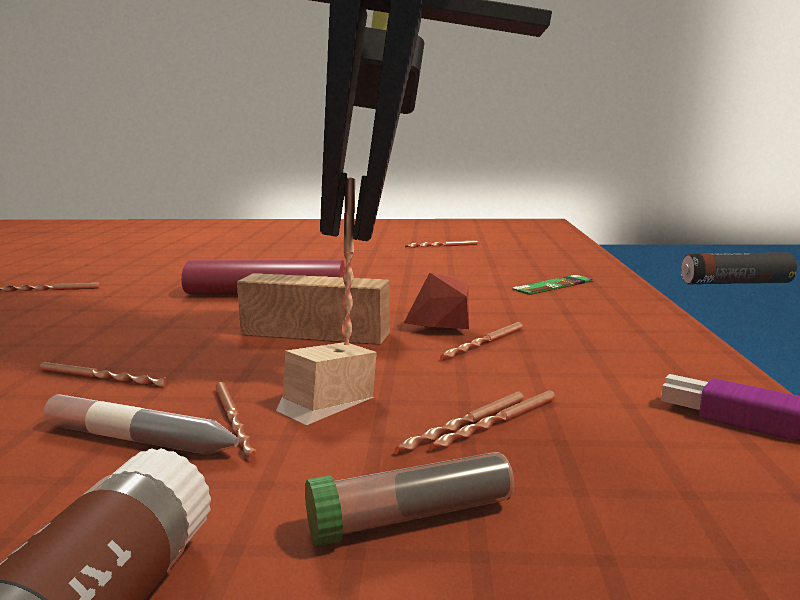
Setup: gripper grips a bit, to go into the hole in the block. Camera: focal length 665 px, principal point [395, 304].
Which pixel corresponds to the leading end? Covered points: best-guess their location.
[346, 344]

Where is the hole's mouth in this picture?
[338, 350]

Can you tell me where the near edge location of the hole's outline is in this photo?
[338, 352]

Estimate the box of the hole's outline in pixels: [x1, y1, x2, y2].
[333, 349, 343, 352]

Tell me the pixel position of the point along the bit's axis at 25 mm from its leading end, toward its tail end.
[347, 283]

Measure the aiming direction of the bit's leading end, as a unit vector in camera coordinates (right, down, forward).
[-0.02, 1.00, 0.01]

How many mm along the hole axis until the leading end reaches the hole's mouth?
2.8 mm

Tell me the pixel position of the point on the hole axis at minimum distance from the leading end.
[338, 344]

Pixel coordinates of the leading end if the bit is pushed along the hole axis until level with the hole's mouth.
[346, 351]

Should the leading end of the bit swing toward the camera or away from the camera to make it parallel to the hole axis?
away

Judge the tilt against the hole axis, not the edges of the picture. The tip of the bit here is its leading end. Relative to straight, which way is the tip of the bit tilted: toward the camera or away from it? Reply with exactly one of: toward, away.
toward

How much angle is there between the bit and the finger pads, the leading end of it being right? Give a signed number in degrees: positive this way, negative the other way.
7.6

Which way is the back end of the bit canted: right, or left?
It's canted left.

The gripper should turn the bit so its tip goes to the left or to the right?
So the tip goes to the left.
